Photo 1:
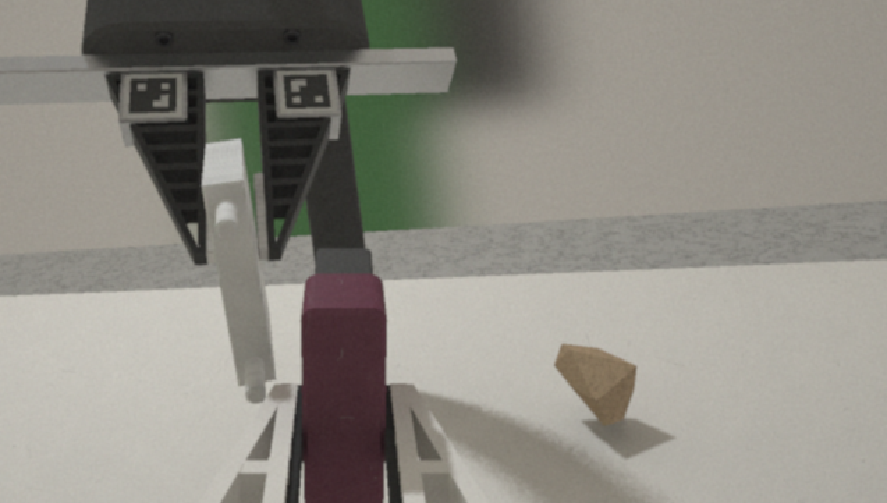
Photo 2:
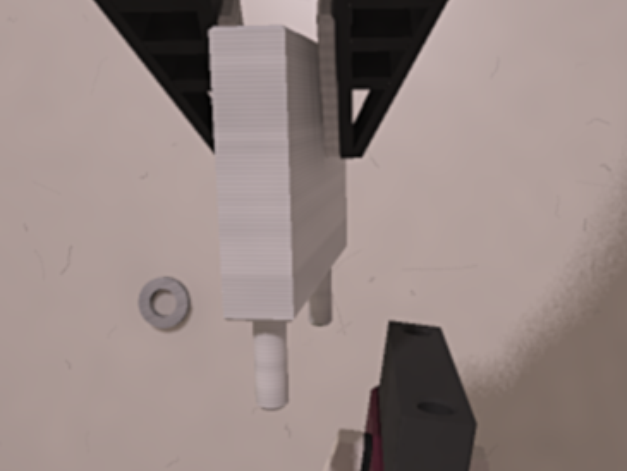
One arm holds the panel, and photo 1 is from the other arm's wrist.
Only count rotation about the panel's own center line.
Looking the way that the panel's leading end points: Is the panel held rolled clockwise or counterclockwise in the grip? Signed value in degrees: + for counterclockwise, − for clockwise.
-6
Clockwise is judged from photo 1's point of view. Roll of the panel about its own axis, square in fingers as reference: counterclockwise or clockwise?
counterclockwise
